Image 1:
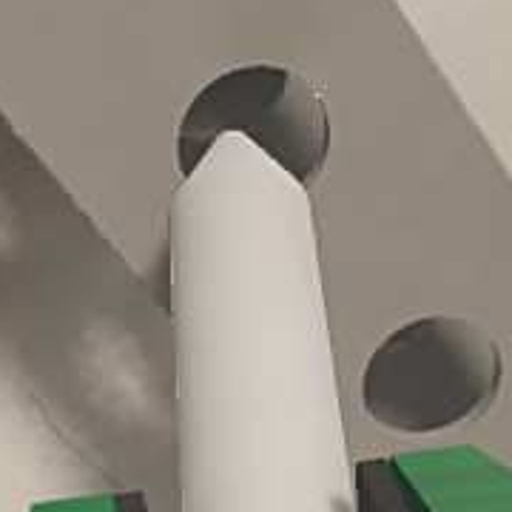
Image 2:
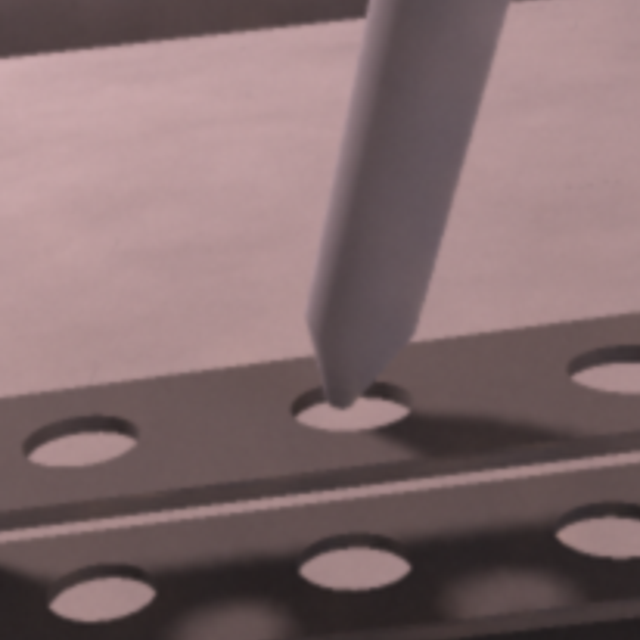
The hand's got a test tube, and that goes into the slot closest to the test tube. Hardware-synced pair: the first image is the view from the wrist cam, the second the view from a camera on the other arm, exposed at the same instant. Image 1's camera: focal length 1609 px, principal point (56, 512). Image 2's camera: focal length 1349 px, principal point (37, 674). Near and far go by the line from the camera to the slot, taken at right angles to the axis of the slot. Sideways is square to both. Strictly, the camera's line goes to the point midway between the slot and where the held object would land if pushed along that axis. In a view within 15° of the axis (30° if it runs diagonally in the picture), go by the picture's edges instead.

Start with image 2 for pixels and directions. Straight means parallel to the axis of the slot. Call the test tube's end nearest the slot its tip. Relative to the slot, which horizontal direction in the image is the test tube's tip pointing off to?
Left
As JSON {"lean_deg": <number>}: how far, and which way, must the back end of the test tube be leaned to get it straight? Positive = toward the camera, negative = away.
{"lean_deg": -12}
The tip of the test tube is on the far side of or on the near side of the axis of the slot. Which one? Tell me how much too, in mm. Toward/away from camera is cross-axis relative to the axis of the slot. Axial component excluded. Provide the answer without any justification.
near side, 1.6 mm
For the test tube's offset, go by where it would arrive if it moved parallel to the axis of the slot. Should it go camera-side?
No.
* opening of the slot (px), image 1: (253, 142)
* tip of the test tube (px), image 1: (231, 144)
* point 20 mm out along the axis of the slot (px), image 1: (303, 235)
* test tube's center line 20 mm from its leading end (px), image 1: (248, 311)
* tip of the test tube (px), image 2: (339, 401)
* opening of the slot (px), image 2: (352, 404)
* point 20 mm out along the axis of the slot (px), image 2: (348, 203)
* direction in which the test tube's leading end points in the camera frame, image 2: [-0.04, 0.67, 0.74]
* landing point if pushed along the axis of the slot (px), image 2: (340, 411)
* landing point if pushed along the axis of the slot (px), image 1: (229, 139)
